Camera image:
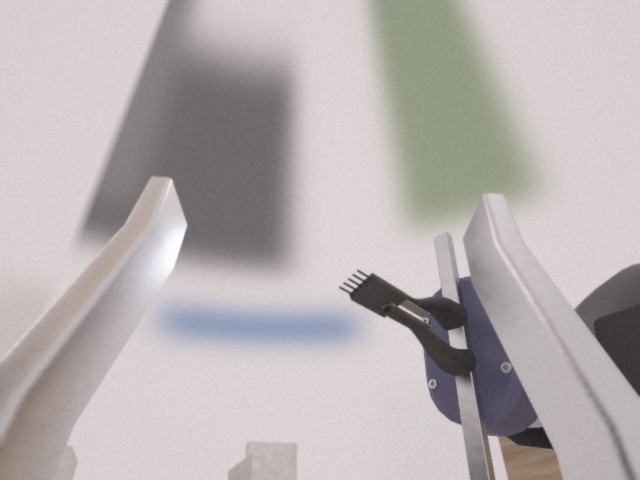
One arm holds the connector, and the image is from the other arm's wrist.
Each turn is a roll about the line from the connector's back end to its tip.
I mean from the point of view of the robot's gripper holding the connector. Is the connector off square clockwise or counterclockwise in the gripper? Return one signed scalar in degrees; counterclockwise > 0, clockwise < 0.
-22
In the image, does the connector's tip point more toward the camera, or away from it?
Toward
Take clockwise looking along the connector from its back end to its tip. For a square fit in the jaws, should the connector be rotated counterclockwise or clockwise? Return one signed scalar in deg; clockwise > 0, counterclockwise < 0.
-22
